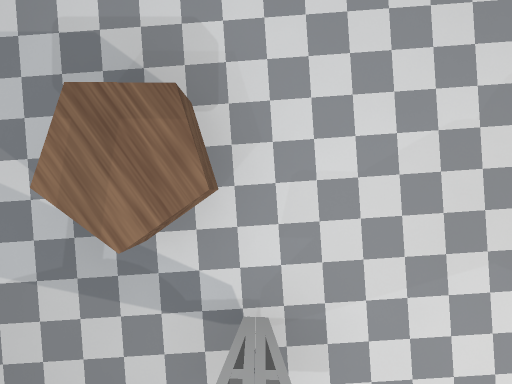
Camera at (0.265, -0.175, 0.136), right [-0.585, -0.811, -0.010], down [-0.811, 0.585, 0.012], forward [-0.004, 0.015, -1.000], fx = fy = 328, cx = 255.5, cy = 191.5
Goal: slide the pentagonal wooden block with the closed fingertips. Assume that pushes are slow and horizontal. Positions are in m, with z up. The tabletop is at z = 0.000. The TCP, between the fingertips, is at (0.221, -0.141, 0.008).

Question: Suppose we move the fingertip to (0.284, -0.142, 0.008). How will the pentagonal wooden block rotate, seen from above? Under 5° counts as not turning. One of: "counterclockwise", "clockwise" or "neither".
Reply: neither
